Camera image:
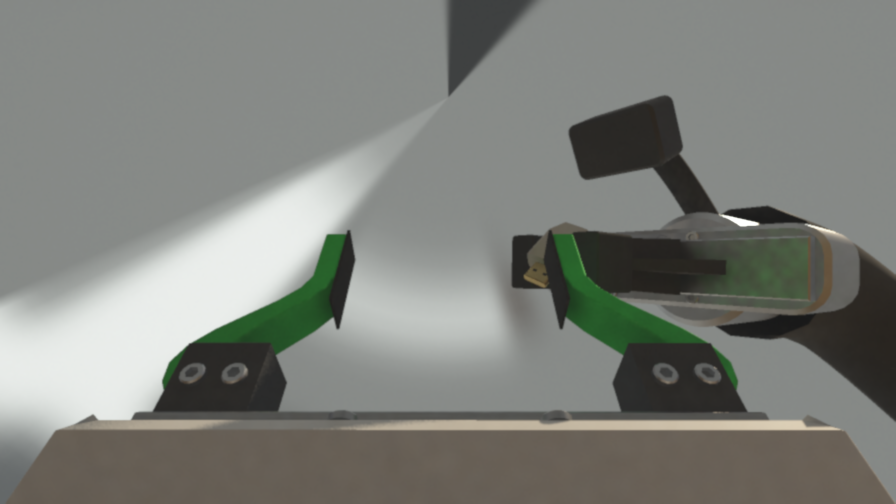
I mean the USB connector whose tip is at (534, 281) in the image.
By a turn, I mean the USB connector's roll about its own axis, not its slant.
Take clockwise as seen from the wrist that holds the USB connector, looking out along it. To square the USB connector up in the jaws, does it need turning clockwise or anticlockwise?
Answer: clockwise

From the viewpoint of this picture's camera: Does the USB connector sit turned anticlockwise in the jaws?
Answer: no

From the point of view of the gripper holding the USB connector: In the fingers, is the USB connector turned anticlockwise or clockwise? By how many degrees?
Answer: anticlockwise, 25°

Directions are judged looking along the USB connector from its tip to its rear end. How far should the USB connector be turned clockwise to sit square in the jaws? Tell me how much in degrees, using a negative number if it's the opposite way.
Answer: -25
